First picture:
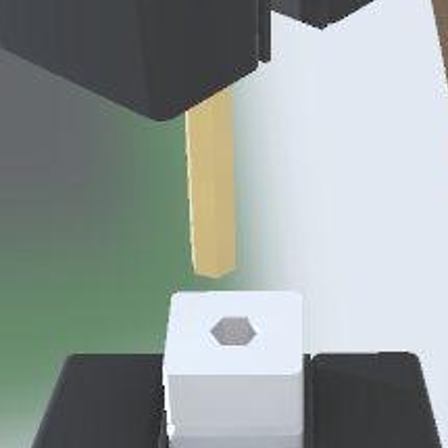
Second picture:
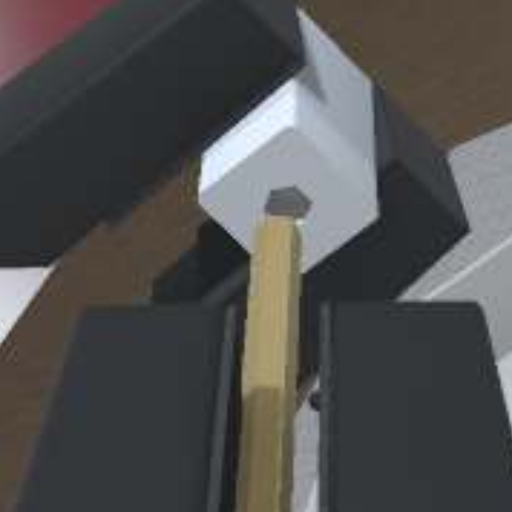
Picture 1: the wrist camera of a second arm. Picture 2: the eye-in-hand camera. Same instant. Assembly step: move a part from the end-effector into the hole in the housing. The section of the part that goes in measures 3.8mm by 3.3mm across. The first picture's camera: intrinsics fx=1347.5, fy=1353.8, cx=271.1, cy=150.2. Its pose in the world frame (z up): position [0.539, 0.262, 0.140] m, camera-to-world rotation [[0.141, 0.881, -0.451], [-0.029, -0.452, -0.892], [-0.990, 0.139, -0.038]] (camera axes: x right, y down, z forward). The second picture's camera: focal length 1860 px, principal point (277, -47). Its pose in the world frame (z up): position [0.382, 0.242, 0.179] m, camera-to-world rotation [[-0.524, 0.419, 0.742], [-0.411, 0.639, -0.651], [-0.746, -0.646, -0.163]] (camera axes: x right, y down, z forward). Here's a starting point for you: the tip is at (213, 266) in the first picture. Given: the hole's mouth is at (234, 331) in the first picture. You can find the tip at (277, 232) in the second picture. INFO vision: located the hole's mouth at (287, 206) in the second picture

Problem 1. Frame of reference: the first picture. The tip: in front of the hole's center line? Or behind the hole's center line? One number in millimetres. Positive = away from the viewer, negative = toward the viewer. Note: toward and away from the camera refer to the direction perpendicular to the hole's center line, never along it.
0.5
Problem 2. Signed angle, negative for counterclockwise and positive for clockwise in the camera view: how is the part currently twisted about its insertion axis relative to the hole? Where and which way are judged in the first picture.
18°
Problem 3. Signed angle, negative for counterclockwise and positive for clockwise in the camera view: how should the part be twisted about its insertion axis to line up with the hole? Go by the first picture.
-18°
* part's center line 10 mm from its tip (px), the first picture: (210, 161)
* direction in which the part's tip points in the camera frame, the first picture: [0.01, 0.84, 0.55]
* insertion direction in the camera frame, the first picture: [0.02, 0.85, 0.53]
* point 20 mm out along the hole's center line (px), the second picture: (281, 350)
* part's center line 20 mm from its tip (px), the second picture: (268, 393)
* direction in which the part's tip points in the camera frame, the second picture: [0.03, -0.41, 0.91]
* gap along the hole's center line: 6.3 mm
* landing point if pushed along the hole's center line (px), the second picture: (279, 191)
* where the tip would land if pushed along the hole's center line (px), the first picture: (217, 327)
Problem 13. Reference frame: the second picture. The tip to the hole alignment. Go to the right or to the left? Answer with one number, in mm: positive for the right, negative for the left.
0.7
